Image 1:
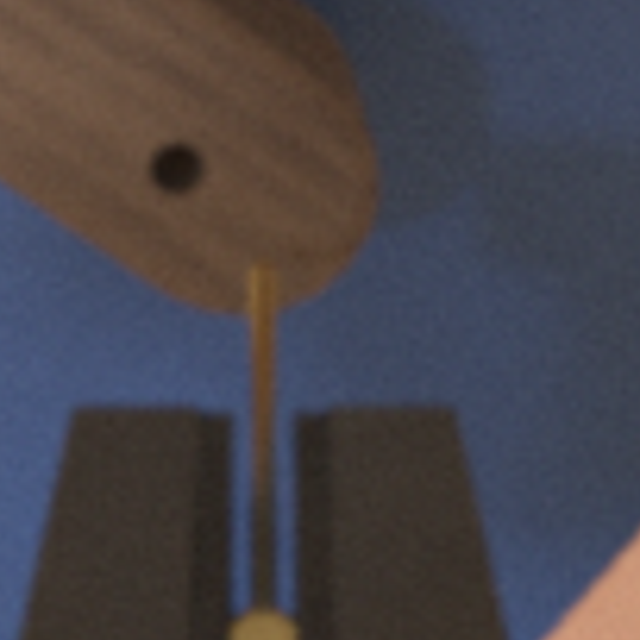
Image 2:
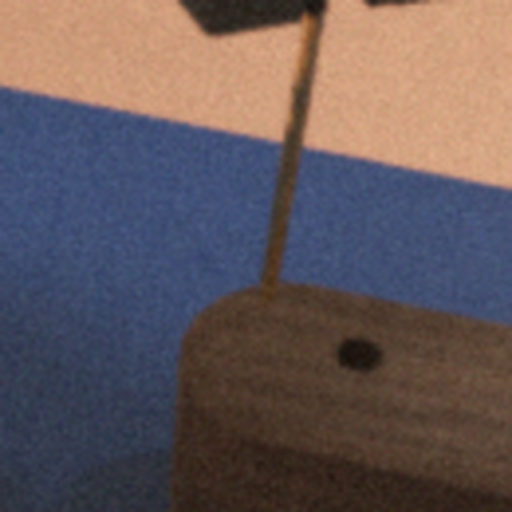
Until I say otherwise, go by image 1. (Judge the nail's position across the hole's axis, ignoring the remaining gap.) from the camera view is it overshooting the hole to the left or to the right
to the right
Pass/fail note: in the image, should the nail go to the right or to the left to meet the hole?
To the left
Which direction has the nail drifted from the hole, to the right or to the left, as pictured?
It has drifted to the right.
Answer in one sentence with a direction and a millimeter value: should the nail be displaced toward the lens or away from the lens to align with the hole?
It should be displaced 7.7 mm toward the lens.
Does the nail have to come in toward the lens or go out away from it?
in
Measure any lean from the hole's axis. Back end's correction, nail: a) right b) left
a
